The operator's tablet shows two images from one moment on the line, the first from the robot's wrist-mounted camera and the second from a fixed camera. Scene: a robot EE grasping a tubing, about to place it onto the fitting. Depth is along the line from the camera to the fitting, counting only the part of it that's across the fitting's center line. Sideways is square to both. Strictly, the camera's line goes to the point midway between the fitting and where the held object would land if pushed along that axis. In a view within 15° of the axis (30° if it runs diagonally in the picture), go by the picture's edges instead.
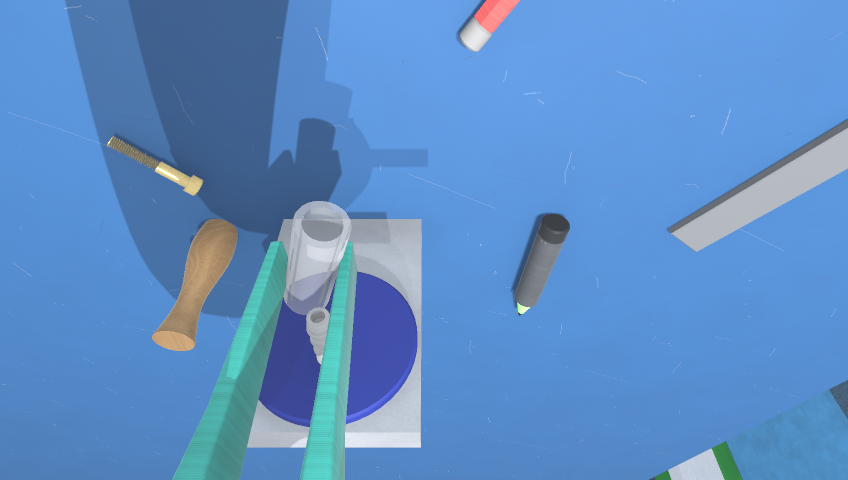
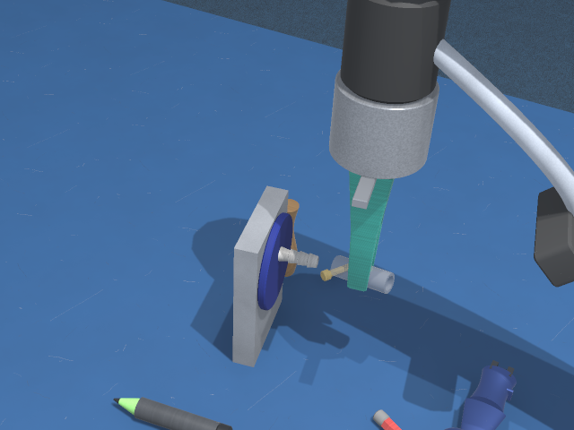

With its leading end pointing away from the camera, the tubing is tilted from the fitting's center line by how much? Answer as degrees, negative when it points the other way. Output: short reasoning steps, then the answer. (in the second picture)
If it were straight, the tubing would be seen about 83° from end-on
It's seen about 64° from end-on
Its back end leans 83 - 64 = 19° towards the camera, so its leading end points away from the camera
Answer: 19
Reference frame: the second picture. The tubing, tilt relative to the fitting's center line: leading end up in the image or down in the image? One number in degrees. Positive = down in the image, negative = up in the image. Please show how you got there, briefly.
Leading end at [335, 265]
30 mm back along its center line: [371, 277]
If it were straight, that would be at [376, 274]
The difference has a component of 4.0 px down in the image
At about 1.39 px/mm, that's 4.0 / 1.39 = 2.9 mm
Its back end leans asin(2.9 / 30) = 6° that way, so its leading end points up in the image
Answer: -6
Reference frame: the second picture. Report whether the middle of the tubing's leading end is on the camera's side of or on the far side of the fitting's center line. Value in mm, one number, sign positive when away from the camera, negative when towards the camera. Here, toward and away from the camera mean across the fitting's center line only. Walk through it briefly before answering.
The second picture: leading end at [335, 265], fitting at [317, 262]
The first picture: leading end at [306, 294], fitting at [317, 316]
Let g be the gap along the axis, d the offset away from the second picture's camera, and s the offset downward in the second picture
s ≈ -0.8 mm
In the second picture it looks 13.7 mm out along the axis: 0.99 g + 0.14 d = 13.7
In the first picture it looks 8.5 mm out along the axis: 0.58 g + 0.74 d + 0.34 s = 8.5
Solving: g = 13.7 mm, d = 1.1 mm
Answer: 1.1
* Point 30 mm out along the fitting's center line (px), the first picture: [301, 265]
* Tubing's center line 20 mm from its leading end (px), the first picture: [313, 266]
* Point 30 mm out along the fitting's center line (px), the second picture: [357, 271]
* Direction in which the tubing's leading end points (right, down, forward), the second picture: [-0.83, -0.26, 0.50]
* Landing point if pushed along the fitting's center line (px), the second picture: [318, 261]
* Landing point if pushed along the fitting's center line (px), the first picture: [313, 316]
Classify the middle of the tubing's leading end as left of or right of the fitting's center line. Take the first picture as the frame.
Left
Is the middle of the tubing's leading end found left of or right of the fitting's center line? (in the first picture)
Left
